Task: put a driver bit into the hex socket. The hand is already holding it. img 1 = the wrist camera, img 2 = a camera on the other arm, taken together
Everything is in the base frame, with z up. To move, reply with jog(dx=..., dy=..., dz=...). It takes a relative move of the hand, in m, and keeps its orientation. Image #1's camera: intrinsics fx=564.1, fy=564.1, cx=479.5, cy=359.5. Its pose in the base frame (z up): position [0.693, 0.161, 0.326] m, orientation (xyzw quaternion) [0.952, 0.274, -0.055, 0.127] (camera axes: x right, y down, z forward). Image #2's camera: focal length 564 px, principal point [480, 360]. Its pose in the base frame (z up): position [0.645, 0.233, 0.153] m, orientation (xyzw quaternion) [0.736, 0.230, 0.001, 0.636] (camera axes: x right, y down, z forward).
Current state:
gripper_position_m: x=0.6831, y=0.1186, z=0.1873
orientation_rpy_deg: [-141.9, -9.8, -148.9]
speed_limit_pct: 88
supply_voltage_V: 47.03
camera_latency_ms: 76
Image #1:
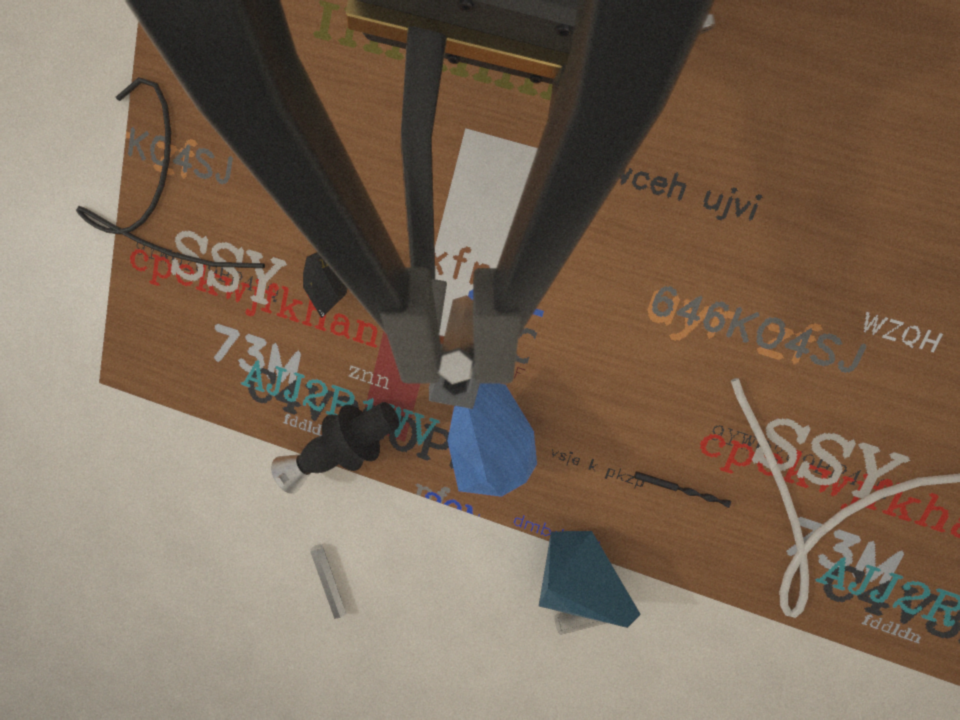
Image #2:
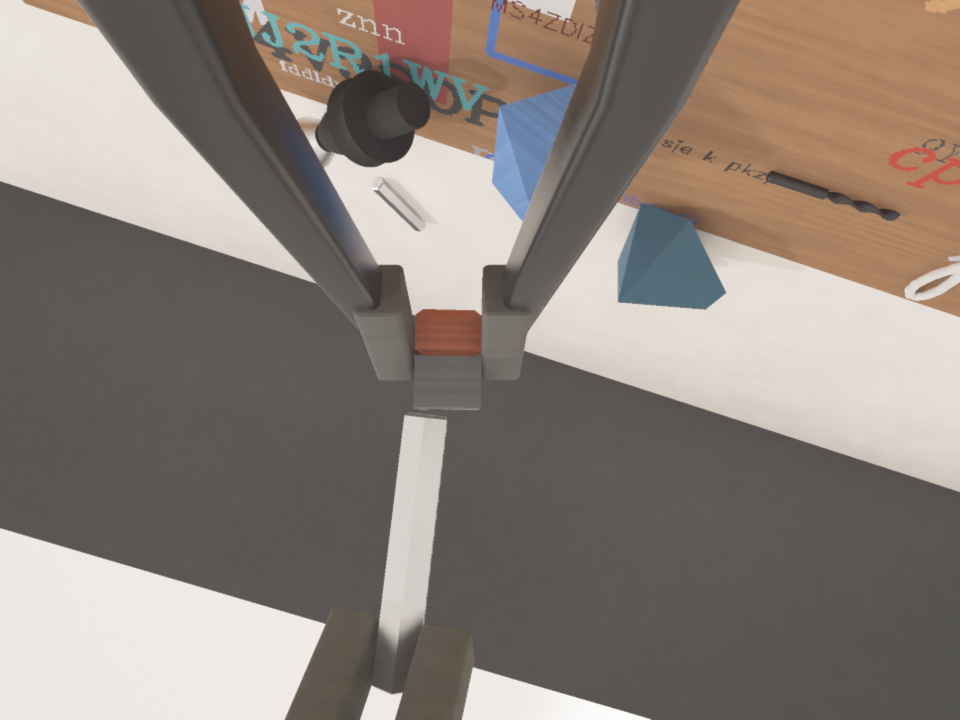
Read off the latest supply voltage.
47.03 V

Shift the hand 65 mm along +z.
jog(dx=0.0000, dy=0.0000, dz=0.0650)
